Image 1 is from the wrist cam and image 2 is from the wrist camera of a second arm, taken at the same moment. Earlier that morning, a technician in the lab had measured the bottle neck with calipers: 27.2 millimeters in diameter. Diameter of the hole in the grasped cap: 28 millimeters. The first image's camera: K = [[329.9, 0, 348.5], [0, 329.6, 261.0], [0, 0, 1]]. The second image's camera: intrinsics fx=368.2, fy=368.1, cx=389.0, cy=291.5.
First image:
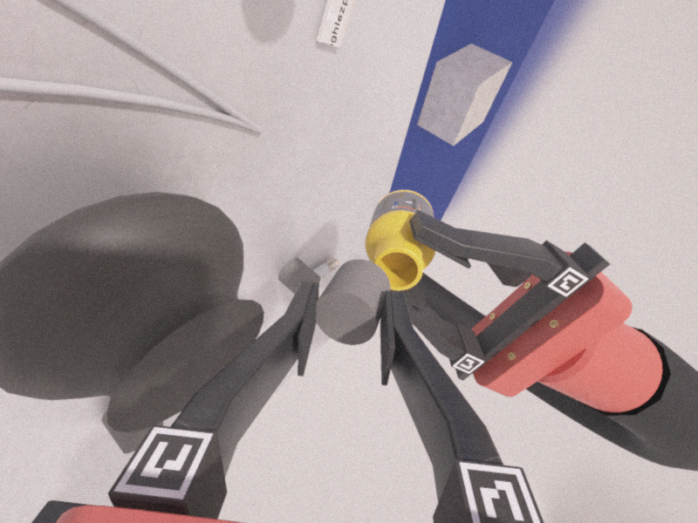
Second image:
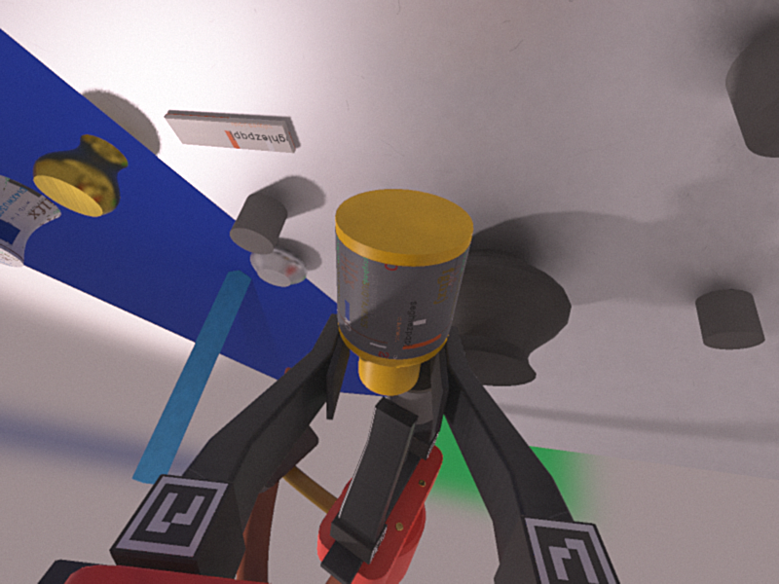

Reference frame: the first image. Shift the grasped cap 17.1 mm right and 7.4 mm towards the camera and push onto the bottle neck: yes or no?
No. Swing the grasped cap's back end 7 deg right, pivoting on its leading end. Then make that move, and slide it straight on.
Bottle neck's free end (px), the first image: (397, 270)
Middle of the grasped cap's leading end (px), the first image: (362, 284)
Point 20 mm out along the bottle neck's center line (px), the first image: (395, 290)
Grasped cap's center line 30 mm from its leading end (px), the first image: (345, 317)
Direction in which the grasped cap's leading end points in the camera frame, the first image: [0.30, -0.47, 0.83]
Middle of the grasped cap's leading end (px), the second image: (416, 365)
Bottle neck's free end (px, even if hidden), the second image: (388, 371)
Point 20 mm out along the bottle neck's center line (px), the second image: (385, 397)
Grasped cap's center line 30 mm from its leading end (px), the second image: (414, 397)
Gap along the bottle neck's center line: 9.1 mm
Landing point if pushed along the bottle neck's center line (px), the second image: (418, 353)
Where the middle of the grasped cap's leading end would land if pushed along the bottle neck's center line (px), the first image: (364, 275)
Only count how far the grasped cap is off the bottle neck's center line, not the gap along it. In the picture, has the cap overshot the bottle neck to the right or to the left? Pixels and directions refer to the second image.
It has overshot to the right.
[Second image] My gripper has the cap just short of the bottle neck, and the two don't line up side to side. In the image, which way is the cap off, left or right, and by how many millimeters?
Right, 12.9 mm
